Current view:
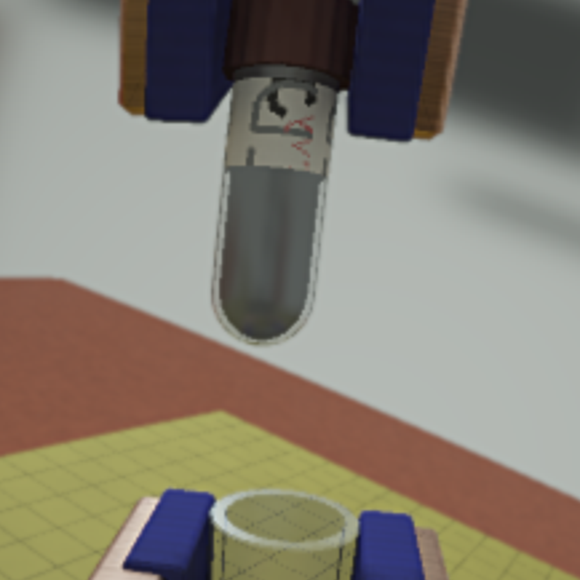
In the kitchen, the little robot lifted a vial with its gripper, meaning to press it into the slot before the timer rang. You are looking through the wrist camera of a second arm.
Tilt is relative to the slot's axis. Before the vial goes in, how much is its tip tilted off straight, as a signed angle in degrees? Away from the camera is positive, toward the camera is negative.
-4°
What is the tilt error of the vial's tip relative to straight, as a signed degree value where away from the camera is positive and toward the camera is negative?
-4°
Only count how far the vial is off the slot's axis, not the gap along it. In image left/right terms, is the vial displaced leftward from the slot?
Yes
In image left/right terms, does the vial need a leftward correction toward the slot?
No
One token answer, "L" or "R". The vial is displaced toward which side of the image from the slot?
L
